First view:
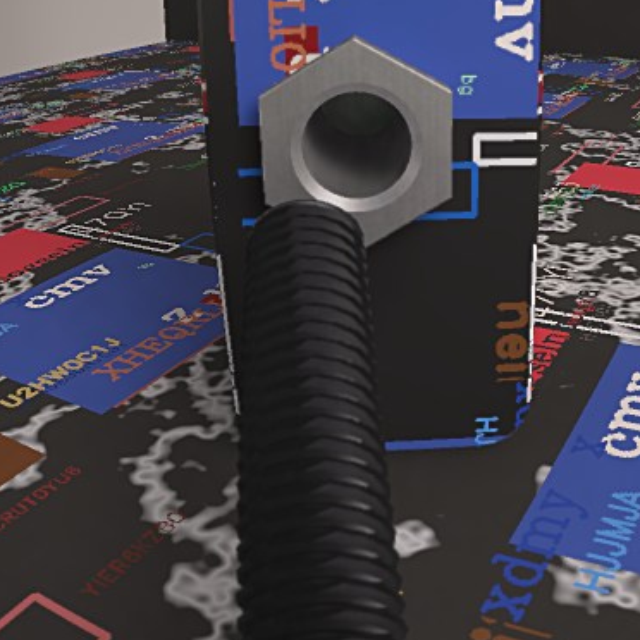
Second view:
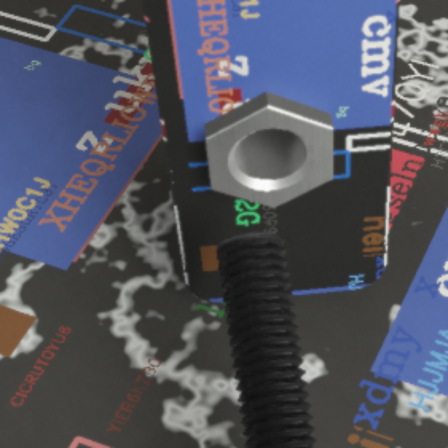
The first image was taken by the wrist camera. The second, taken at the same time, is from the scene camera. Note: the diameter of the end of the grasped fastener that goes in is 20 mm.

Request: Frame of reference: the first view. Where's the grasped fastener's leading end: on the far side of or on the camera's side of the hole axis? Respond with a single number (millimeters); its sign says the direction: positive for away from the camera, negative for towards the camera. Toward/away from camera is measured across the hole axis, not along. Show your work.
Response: The first view: tip at (305, 242), hole at (356, 148)
The second view: tip at (249, 243), hole at (271, 160)
Let g be the gap along the axis, d the offset away from the first view's camera, and s the offset to the right in the first view
s ≈ -6.5 mm
In the first view it looks 16.0 mm out along the axis: 0.23 g + 0.97 d + 0.09 s = 16.0
In the second view it looks 22.5 mm out along the axis: 0.71 g + 0.68 d + 0.16 s = 22.5
Solving: g = 21.7 mm, d = 12.0 mm
Answer: 12.0
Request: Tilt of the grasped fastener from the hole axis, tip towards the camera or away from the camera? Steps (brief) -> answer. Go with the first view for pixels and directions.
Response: If it were straight, the grasped fastener would be seen about 20° from end-on
It's seen about 41° from end-on
Its rear end leans 41 - 20 = 21° away from the camera, so its tip points towards the camera
Answer: Towards
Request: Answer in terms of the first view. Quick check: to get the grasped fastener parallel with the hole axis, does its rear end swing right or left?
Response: Left
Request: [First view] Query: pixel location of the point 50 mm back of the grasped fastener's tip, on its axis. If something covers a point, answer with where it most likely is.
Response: (314, 505)
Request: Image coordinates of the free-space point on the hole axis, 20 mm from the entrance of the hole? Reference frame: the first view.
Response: (354, 176)
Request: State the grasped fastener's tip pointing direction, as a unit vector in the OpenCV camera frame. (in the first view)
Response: [-0.15, -0.67, 0.73]
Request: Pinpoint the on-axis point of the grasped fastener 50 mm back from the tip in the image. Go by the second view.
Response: (276, 415)
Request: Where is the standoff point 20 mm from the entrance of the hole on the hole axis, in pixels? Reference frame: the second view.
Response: (277, 211)
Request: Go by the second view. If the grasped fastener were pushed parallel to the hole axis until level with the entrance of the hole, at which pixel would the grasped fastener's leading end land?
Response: (243, 188)
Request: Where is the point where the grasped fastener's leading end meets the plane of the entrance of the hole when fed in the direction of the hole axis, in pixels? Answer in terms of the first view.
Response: (313, 203)
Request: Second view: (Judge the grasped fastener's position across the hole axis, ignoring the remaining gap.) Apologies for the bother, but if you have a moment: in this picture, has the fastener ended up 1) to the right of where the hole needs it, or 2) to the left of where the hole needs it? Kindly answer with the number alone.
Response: 2
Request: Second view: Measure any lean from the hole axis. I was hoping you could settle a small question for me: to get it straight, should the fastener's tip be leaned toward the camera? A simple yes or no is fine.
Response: No
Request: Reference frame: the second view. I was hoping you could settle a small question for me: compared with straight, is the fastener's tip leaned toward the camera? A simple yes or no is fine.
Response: Yes
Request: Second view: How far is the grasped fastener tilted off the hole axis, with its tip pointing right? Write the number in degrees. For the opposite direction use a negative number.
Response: -2
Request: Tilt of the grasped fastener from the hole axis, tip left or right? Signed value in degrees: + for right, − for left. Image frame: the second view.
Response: -2
